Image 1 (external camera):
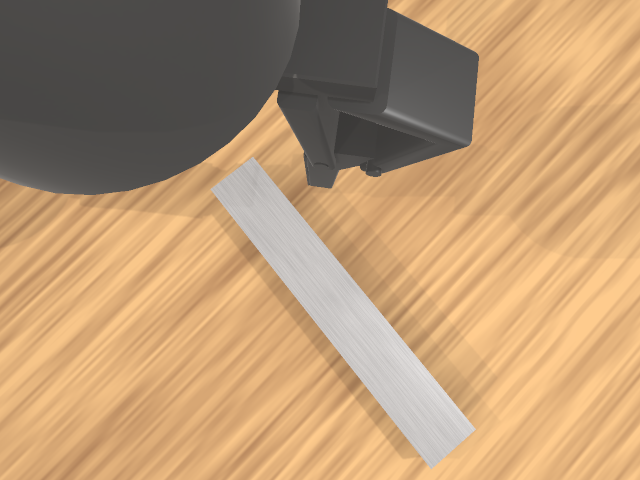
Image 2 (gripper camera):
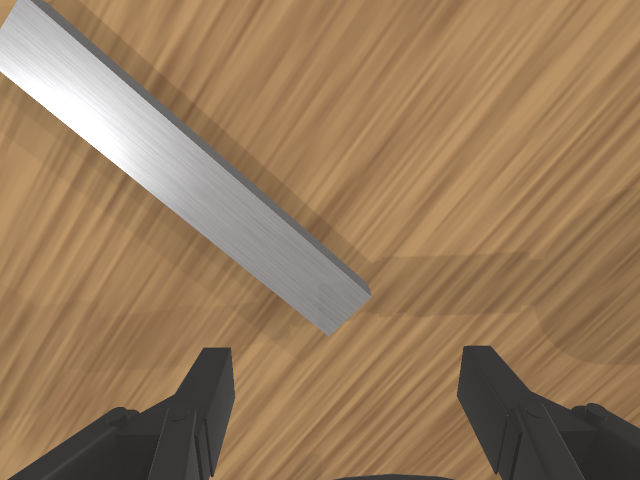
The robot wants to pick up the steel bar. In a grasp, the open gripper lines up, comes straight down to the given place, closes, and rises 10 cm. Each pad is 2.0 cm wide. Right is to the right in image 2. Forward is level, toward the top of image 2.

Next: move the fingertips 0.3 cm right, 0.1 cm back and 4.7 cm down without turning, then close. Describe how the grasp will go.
It slips out as the fingers close.

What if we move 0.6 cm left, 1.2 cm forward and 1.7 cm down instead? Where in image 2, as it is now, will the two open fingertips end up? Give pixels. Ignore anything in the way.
(223, 313) and (430, 312)
